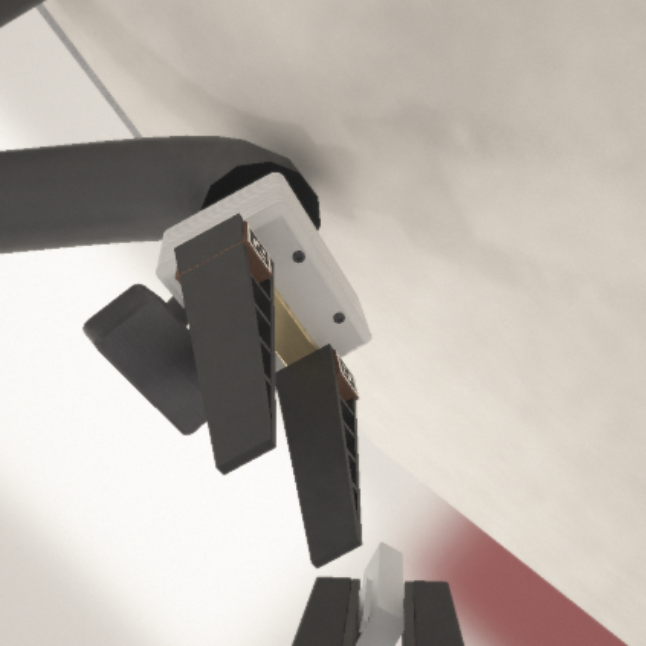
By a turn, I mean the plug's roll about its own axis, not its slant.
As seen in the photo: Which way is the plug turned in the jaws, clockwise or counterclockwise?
clockwise
